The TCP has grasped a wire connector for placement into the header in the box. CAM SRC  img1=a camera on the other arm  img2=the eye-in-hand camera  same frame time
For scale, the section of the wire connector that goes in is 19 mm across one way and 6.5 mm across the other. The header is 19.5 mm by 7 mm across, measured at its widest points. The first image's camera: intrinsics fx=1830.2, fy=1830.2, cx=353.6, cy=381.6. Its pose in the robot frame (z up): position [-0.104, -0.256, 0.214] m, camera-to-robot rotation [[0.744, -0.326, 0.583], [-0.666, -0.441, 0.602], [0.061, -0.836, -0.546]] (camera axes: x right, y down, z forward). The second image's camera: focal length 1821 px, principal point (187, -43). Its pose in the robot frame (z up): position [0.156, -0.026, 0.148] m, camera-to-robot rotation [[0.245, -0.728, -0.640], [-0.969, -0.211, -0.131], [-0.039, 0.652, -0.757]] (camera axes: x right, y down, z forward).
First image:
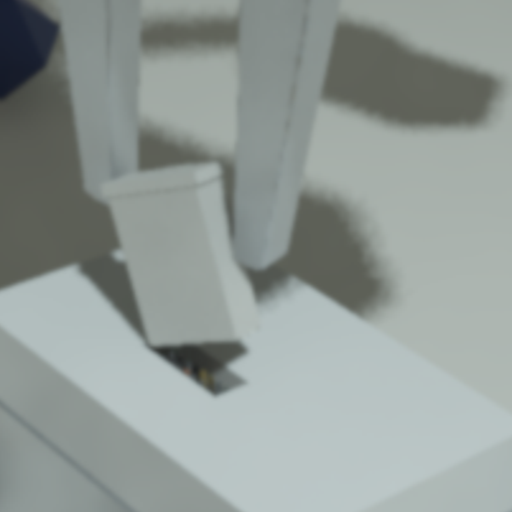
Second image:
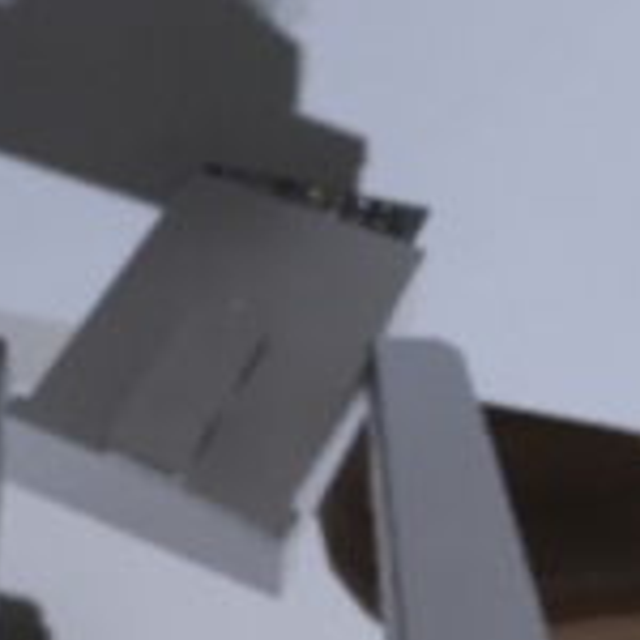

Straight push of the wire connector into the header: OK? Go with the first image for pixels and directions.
Not yet. Tilt the wire connector's back end 16° right and 19° towards the camera, pivoting on its leading end. Turn it 14° clockwise, as seen from its back end. Shift the wire connector 1.6 mm left and 1.3 mm towards the camera. Then slide it straight in.

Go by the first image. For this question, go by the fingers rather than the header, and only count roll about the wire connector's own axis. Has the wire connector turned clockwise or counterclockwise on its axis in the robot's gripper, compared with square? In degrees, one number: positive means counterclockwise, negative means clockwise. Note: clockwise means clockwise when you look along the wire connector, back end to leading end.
-1
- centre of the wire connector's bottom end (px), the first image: (205, 337)
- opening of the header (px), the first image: (194, 363)
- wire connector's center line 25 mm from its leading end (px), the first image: (164, 189)
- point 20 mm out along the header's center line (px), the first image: (196, 256)
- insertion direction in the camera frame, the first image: [-0.06, 0.84, 0.55]
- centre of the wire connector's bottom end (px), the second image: (307, 236)
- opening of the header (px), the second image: (299, 213)
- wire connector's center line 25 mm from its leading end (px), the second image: (157, 476)
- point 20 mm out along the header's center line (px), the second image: (301, 429)
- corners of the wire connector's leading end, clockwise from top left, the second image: (196, 166), (428, 247), (420, 309), (194, 227)
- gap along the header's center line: 4.2 mm
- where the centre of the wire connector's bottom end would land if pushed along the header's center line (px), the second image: (306, 196)
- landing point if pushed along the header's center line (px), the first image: (205, 359)

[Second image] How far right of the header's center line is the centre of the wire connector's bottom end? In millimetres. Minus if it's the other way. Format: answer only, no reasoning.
0.6
